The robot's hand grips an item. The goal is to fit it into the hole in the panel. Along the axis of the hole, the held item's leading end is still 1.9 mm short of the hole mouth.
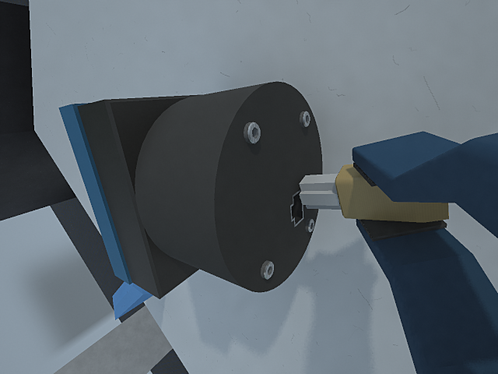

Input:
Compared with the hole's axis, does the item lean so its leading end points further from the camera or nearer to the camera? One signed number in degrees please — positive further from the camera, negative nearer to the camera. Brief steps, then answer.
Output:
Leading end at (305, 192)
20 mm back along its center line: (357, 191)
If it were straight, that would be at (358, 197)
The difference has a component of 0.7 px nearer to the camera
At about 0.69 px/mm, that's 0.7 / 0.69 = 1.0 mm
Its rear end leans asin(1.0 / 20) = 3° that way, so its leading end points further from the camera
Answer: 3
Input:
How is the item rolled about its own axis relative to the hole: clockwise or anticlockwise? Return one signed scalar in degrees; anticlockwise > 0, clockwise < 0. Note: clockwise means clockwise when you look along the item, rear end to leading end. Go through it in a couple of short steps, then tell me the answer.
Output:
Across its leading end, its midline runs from (301, 179) to (309, 203)
Matched to the hole, that would run from (303, 178) to (307, 205)
So it's rolled about 13° anticlockwise
Answer: 13
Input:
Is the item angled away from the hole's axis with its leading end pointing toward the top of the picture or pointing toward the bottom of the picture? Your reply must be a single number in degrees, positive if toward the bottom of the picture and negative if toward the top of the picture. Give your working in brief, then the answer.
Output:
Leading end at (305, 192)
20 mm back along its center line: (357, 191)
If it were straight, that would be at (358, 197)
The difference has a component of 6.4 px toward the top of the picture
At about 2.83 px/mm, that's 6.4 / 2.83 = 2.3 mm
Its rear end leans asin(2.3 / 20) = 7° that way, so its leading end points toward the bottom of the picture
Answer: 7
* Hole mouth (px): (298, 207)
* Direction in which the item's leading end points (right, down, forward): [-0.78, 0.03, 0.63]
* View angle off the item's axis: 64°
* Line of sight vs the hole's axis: 65°
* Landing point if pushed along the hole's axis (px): (301, 191)
